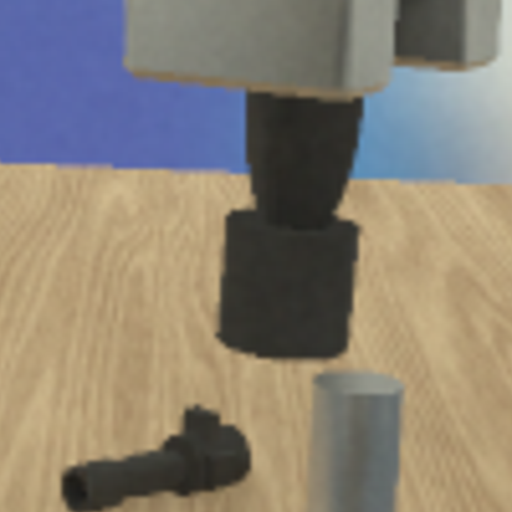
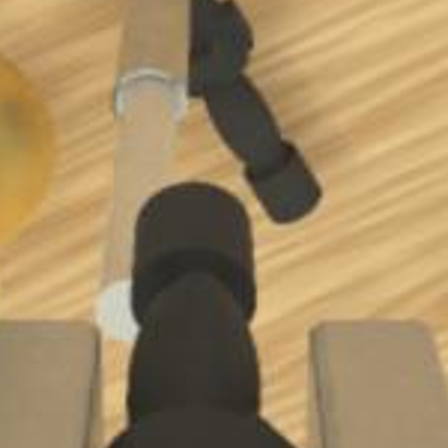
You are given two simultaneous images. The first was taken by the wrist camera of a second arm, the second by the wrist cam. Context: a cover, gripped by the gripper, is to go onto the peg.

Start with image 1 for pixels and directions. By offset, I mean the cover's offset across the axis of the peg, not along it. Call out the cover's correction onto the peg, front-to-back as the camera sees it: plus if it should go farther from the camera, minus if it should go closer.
-11.0 mm

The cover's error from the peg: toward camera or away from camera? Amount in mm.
Away from camera, 11.0 mm.

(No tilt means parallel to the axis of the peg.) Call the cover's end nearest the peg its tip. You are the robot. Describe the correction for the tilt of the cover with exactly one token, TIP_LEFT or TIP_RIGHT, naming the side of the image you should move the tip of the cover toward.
TIP_RIGHT

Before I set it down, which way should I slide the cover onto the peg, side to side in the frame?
Right

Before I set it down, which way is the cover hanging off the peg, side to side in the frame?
Left

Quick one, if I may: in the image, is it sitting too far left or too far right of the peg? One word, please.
left
